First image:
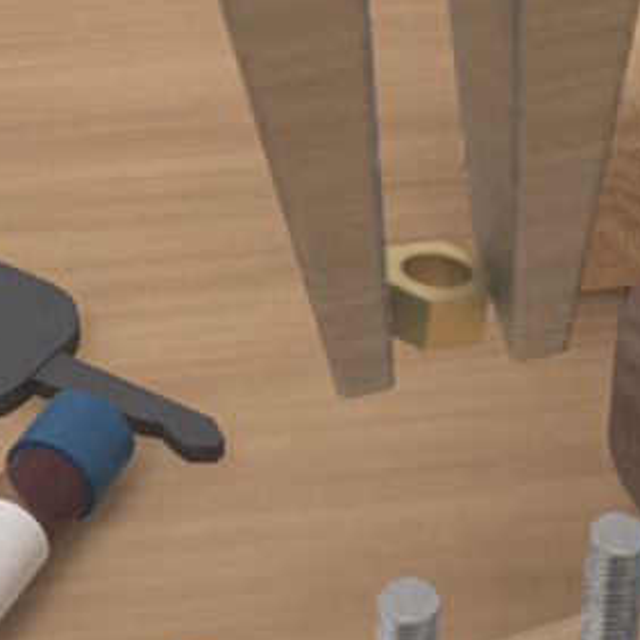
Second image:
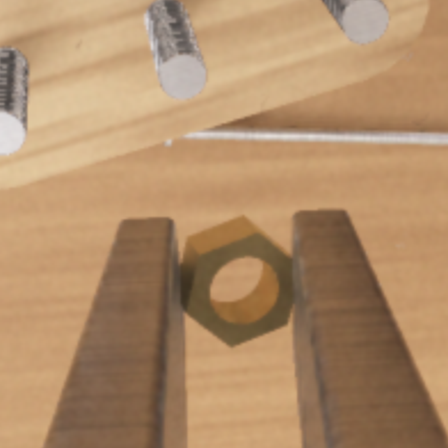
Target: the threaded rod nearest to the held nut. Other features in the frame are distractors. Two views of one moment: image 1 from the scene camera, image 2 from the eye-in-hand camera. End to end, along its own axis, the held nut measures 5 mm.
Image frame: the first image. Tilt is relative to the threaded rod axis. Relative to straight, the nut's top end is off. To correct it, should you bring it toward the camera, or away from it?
toward
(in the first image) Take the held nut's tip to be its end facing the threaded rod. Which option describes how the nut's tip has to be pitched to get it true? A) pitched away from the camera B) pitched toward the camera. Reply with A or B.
A
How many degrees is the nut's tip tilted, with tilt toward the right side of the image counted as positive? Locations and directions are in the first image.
-5°
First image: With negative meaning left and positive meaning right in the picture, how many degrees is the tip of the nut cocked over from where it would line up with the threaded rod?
-5°
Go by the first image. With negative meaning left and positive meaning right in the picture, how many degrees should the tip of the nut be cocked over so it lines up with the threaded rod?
5°
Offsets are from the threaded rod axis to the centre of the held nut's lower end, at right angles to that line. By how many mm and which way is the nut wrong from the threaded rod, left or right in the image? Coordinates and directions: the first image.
1.0 mm right
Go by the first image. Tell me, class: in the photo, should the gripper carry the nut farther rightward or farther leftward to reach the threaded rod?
It should carry it farther leftward.
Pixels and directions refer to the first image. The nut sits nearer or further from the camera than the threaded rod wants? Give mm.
Nearer, 4.0 mm.
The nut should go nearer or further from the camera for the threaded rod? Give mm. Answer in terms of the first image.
Further, 4.0 mm.
